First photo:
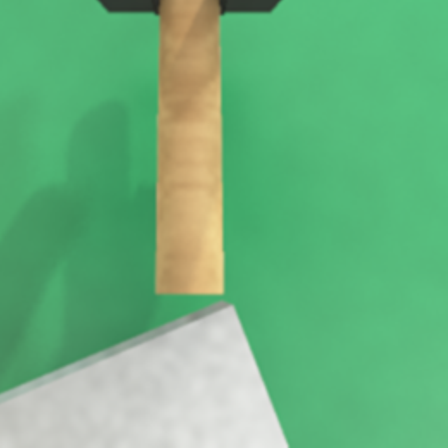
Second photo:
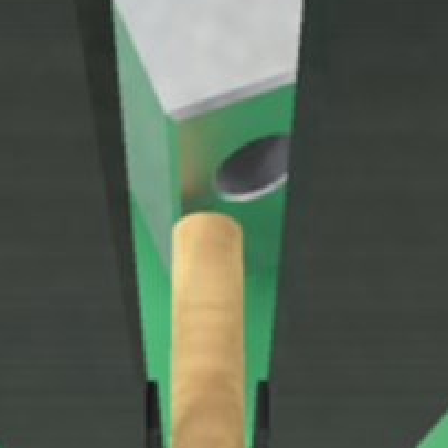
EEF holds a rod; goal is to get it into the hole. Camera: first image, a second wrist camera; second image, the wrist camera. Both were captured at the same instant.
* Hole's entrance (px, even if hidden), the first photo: (136, 341)
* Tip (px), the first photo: (189, 294)
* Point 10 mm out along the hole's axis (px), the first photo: (111, 266)
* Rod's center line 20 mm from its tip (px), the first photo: (189, 151)
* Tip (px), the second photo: (207, 233)
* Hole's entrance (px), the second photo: (258, 168)
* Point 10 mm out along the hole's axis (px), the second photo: (287, 229)
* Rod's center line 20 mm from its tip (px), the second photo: (207, 362)
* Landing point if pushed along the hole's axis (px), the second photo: (198, 214)
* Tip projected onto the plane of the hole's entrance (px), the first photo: (197, 316)
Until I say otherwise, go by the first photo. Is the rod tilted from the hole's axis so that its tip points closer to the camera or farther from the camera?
Farther
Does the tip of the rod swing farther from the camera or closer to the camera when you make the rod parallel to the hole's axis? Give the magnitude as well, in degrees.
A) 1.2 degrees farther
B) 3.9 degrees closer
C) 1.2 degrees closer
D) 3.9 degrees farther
B
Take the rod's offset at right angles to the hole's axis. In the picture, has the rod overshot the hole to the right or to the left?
It has overshot to the right.
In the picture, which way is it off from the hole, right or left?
right
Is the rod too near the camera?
No
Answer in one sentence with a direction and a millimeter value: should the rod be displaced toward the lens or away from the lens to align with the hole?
It should be displaced 6 mm toward the lens.
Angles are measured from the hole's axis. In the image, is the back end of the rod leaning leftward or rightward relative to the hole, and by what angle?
Rightward, 21.5°
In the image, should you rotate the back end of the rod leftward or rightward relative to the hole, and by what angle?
Leftward, 21.5°
